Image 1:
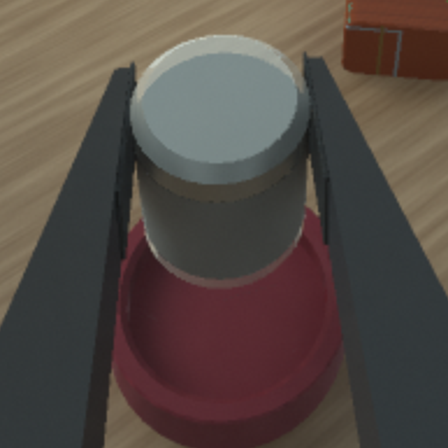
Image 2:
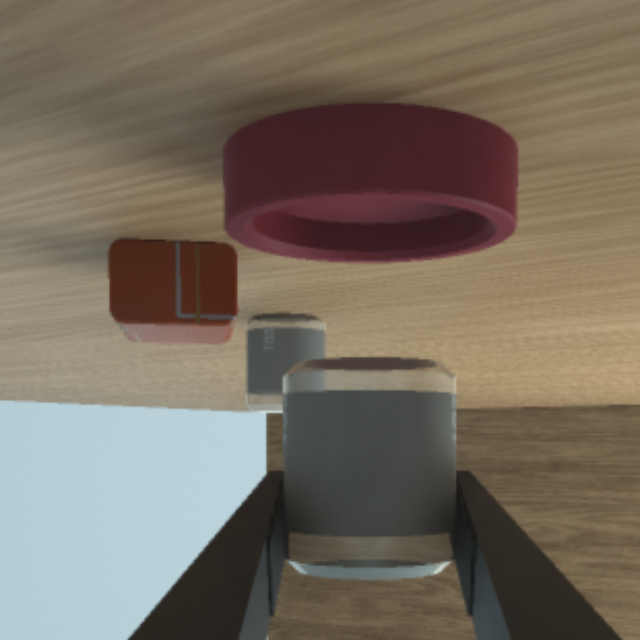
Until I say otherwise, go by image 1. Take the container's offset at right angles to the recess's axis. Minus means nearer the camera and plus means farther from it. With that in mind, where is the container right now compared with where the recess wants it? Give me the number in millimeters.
+2 mm
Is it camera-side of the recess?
No.
